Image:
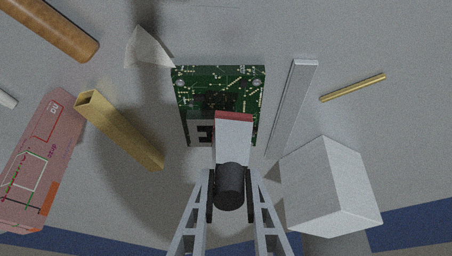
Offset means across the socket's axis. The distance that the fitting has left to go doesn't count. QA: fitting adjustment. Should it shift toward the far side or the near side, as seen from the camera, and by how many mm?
Far side, 44.2 mm

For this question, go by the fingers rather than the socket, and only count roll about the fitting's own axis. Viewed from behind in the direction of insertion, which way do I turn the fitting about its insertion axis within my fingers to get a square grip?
Anticlockwise

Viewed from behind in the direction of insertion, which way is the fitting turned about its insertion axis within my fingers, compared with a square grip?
Clockwise

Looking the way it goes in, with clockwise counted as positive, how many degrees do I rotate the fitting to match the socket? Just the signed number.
-7

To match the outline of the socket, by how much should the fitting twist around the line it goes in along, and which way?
Anticlockwise, 7°.

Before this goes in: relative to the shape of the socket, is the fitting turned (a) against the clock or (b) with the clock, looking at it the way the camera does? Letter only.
b

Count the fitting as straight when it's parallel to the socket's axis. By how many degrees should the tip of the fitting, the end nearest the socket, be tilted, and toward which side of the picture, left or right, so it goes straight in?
2° to the left

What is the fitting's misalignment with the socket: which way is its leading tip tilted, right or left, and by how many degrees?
Right, 2 degrees

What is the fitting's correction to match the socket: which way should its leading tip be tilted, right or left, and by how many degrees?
Left, 2 degrees

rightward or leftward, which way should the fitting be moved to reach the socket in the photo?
leftward

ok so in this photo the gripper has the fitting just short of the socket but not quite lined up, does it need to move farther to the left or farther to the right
farther to the left
